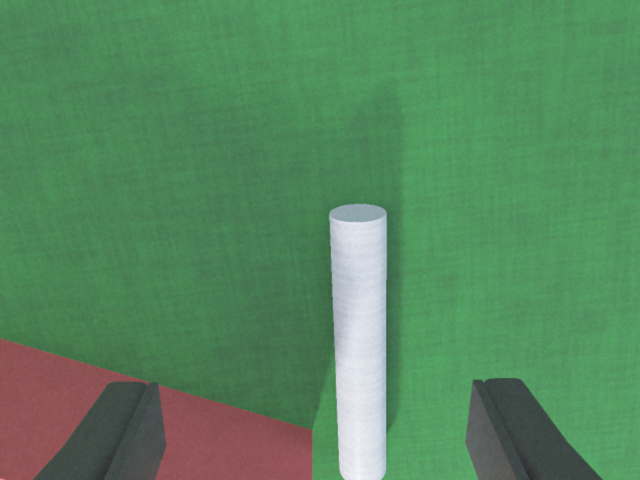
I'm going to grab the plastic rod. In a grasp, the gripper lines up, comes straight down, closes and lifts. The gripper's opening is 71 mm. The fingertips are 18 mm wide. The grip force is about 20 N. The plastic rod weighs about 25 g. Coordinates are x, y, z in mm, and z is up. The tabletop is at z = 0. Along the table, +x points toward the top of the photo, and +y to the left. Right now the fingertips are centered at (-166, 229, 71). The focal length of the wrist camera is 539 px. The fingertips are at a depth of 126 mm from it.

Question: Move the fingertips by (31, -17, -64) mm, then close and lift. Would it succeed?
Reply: Yes

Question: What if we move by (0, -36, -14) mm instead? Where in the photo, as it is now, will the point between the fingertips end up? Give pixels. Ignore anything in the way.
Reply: (454, 375)
